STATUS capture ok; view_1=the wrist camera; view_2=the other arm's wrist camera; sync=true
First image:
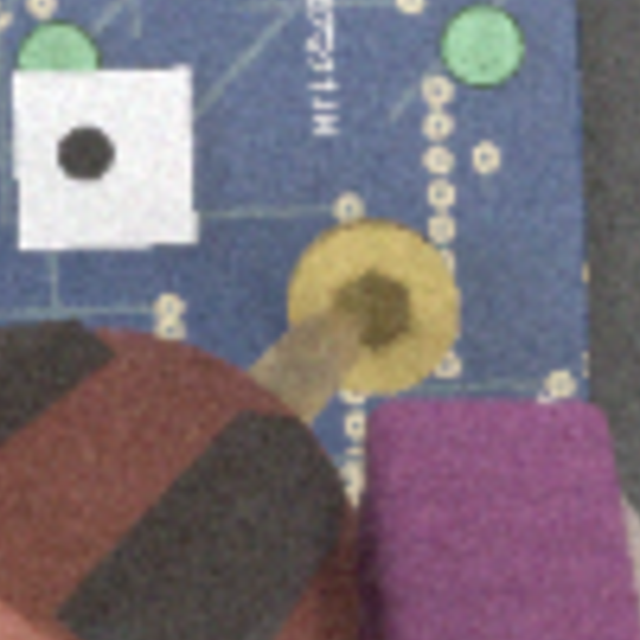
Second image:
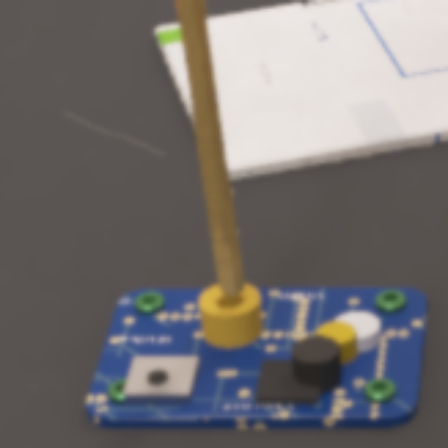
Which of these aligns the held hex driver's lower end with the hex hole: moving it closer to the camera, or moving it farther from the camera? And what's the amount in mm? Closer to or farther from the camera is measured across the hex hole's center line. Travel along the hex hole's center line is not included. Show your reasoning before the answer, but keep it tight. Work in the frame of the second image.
Leading end at (232, 289), hex hole at (229, 299)
Gap along the axis ≈ 3.2 mm
Pushed straight in, it lands at (234, 307)
Its miss has a component of 9.1 px closer to the camera
Scale that way ≈ 3.55 px/mm
Offset = 9.1 / 3.55 = 2.6 mm
=> Farther, 2.6 mm

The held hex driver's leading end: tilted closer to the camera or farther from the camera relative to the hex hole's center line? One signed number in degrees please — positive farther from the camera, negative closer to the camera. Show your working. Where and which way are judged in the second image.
Leading end at (232, 289)
30 mm back along its center line: (208, 123)
If it were straight, that would be at (211, 111)
The difference has a component of 10.6 px closer to the camera
At about 3.3 px/mm, that's 10.6 / 3.3 = 3.2 mm
Its rear end leans asin(3.2 / 30) = 6° that way, so its leading end points farther from the camera
=> 6
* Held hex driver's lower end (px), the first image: (331, 337)
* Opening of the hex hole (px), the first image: (373, 310)
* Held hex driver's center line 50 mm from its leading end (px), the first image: (222, 461)
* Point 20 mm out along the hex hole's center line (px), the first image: (383, 350)
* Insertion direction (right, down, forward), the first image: [0.01, -0.11, 0.99]
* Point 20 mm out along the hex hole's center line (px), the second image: (216, 184)
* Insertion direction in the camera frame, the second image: [0.06, 0.80, 0.59]
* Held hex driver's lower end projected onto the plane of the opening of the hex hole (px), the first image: (331, 331)

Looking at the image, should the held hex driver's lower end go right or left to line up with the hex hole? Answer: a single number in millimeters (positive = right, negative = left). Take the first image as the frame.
2.4

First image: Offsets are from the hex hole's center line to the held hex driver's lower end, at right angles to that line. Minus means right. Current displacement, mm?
2.4 mm
